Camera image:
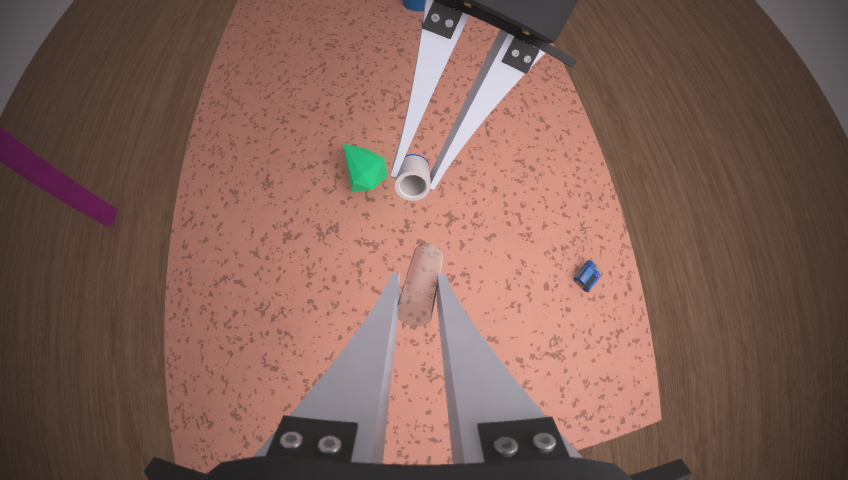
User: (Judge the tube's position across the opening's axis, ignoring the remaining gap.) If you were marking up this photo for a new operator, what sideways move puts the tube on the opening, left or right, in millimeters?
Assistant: Left, 9.5 mm
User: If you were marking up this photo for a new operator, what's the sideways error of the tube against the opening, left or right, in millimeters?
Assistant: Right, 9.5 mm
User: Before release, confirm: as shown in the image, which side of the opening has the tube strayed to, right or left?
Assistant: Right
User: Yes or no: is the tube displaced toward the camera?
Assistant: Yes
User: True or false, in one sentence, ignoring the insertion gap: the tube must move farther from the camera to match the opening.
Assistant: True, it must move farther from the camera.
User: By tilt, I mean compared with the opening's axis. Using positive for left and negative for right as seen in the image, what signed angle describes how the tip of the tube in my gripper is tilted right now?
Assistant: -9.4°
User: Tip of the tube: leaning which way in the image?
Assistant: Right
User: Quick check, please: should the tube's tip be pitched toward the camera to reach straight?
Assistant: Yes
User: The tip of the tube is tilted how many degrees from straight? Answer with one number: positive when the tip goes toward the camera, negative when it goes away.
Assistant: -10.1°
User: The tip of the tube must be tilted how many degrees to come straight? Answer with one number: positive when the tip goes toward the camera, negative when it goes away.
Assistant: +10.1°
